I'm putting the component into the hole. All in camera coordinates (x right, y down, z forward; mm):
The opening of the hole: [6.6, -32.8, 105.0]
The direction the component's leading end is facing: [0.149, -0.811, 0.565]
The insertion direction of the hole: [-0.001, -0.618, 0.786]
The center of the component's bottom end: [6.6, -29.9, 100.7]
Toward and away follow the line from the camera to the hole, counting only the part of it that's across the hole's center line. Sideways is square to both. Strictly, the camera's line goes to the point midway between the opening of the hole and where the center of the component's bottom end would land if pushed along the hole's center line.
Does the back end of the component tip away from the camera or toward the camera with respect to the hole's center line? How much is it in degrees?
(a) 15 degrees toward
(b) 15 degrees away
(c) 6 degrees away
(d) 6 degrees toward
b
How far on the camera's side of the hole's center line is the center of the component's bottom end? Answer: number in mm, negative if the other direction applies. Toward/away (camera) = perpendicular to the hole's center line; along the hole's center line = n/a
0.4
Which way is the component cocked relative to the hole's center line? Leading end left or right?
right
